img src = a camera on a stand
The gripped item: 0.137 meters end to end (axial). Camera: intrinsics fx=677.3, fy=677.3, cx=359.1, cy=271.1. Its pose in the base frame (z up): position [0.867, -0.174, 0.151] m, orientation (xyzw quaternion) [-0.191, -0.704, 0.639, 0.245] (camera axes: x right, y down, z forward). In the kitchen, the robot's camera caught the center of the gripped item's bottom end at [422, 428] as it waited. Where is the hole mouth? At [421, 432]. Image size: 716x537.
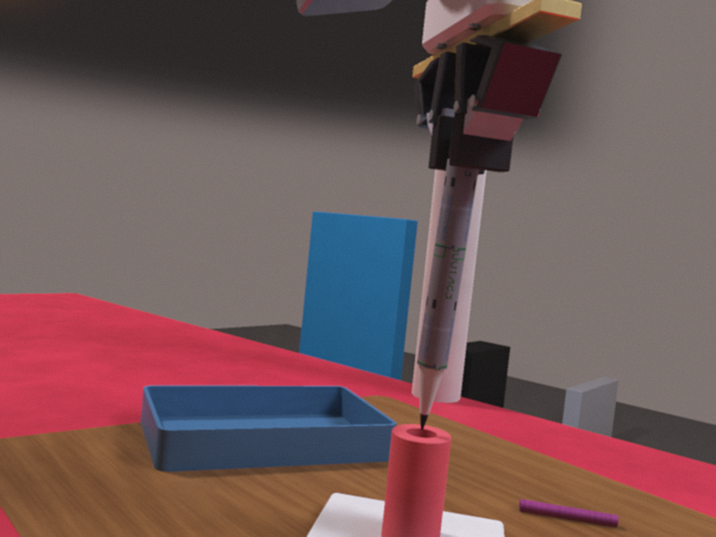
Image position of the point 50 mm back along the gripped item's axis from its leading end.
[438, 324]
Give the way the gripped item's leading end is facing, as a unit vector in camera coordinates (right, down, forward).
[-0.13, 0.98, 0.15]
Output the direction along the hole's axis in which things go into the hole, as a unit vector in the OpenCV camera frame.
[-0.10, 0.99, 0.06]
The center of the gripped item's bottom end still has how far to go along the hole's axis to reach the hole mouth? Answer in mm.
1.9 mm
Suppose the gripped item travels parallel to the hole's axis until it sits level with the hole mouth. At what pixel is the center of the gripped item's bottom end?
[421, 433]
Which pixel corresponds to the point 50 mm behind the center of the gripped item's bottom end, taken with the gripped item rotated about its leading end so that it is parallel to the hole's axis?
[433, 321]
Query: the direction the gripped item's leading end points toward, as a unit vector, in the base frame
[-0.02, -0.09, -1.00]
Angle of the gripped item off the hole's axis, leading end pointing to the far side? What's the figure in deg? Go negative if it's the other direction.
5
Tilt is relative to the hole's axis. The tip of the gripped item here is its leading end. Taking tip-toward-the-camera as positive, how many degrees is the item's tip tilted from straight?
-5 degrees
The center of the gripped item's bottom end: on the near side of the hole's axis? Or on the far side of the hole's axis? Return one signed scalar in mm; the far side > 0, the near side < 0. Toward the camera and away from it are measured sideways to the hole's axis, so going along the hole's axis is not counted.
-0.1
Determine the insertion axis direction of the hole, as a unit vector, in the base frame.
[0.00, 0.00, -1.00]
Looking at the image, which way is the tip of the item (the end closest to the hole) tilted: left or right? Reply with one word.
left
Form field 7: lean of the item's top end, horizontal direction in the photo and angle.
Right, 3°
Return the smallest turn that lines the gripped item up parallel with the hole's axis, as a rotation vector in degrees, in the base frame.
[5, -1, 0]
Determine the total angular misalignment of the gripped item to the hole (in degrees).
5 degrees
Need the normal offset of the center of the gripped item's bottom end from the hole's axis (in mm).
0.1 mm
